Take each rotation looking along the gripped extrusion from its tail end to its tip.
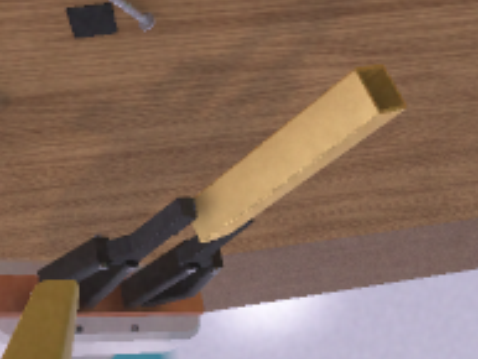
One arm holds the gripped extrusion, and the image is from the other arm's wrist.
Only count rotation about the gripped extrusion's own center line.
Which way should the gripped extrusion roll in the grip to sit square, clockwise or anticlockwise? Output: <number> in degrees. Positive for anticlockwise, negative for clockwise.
19
